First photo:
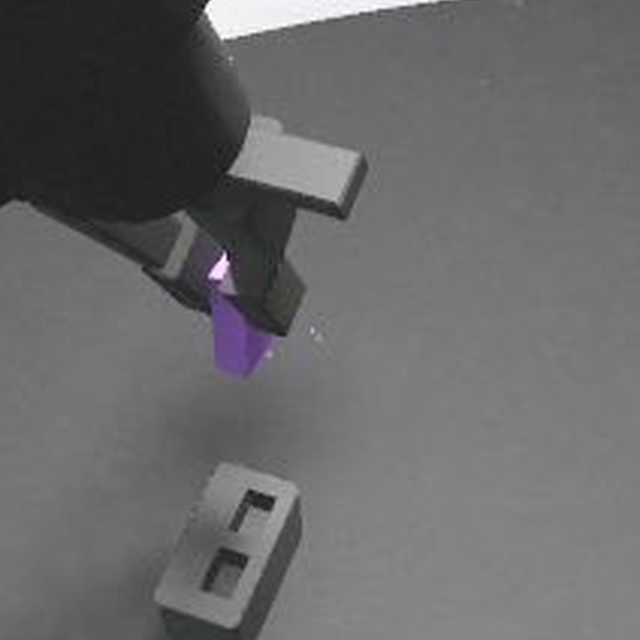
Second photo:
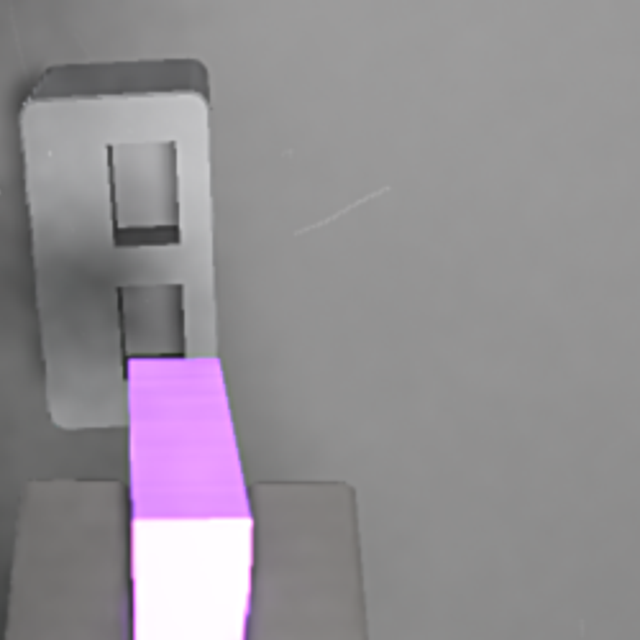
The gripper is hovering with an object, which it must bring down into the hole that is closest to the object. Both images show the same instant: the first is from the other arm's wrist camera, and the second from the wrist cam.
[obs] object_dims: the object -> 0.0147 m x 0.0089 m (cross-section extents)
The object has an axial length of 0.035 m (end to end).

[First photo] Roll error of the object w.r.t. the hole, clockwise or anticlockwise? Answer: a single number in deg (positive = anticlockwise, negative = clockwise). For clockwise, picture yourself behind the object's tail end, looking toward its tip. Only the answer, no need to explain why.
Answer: -3.0
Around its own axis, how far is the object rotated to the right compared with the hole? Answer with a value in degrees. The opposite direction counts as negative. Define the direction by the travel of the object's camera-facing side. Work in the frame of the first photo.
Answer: -3.0
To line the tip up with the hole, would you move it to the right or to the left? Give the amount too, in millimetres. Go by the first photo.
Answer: 4.4 mm left
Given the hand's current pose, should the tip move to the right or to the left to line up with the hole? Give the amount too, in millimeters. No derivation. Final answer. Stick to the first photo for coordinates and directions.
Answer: 4.4 mm left
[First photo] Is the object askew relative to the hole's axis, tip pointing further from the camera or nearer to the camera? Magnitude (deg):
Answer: 1.4° further
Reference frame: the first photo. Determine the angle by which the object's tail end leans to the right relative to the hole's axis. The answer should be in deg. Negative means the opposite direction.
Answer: 2.8
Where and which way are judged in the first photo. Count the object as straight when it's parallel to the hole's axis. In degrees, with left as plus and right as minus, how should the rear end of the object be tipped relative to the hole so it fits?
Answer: +2.8°
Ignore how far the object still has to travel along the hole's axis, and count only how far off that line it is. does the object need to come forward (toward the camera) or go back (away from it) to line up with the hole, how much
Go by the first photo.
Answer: back, 4.0 mm
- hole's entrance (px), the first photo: x=252, y=513
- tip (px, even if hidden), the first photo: x=244, y=353
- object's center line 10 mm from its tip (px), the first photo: x=243, y=328
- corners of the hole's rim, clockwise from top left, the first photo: x=247, y=488, x=277, y=497, x=258, y=539, x=227, y=529
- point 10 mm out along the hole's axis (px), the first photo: x=250, y=498
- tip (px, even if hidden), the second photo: x=173, y=425
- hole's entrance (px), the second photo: x=144, y=195
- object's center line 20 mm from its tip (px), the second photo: x=182, y=515
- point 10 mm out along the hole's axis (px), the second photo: x=142, y=211
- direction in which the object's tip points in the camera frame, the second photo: [-0.03, -0.44, 0.90]
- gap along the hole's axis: 88.7 mm
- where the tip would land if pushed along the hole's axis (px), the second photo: x=180, y=201
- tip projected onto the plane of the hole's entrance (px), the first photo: x=267, y=521
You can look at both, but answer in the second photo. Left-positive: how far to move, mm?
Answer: 5.9 mm
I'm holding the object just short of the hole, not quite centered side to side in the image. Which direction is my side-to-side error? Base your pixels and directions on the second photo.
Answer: Rightward.
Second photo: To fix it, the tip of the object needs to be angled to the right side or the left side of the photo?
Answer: It needs to be angled to the right side.
